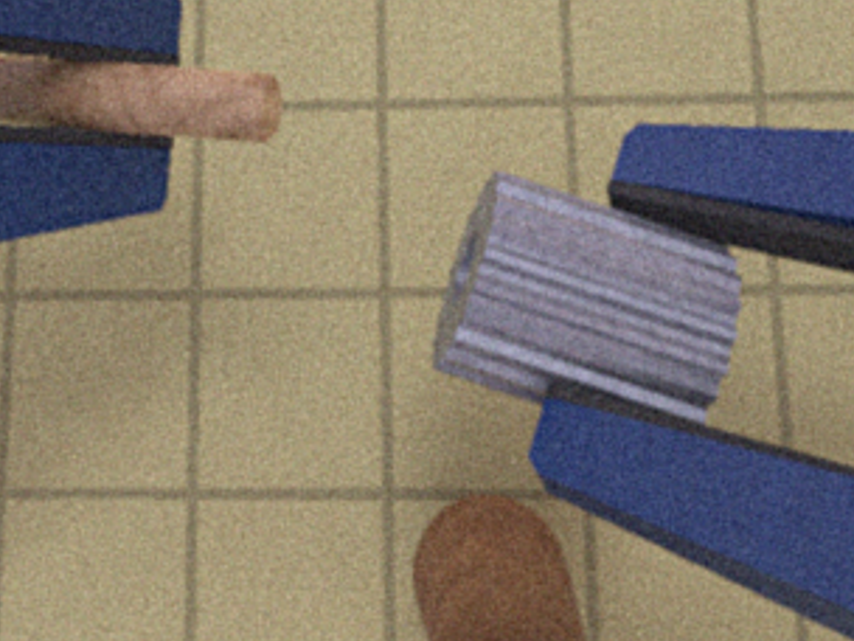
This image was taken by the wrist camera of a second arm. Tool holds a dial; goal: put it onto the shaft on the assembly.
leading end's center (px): x=464, y=268
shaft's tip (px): x=272, y=108
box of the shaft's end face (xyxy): [261, 78, 282, 138]
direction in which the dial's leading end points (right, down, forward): [-0.95, -0.32, 0.02]
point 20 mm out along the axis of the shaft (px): x=473, y=123
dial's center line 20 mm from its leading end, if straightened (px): x=678, y=291
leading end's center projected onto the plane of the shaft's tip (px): x=277, y=248
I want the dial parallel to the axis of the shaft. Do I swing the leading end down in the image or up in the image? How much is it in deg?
down, 13°
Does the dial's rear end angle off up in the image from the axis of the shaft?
no
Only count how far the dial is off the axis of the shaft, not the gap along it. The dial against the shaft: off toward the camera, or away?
away
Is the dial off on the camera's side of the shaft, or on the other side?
the other side
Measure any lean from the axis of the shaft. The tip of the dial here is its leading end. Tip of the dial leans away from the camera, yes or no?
No
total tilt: 22°
